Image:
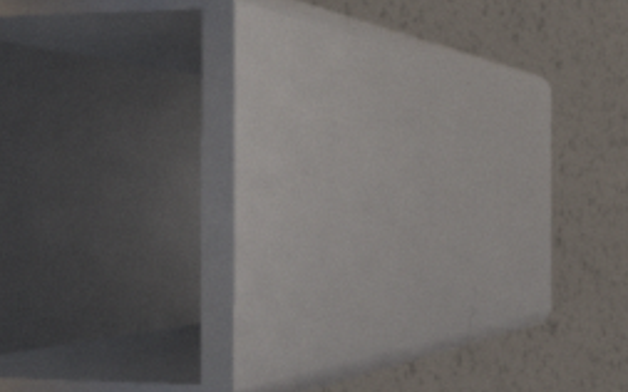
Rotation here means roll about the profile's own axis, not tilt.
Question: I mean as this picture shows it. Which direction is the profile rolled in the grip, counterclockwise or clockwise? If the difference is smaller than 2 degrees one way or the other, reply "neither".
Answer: neither
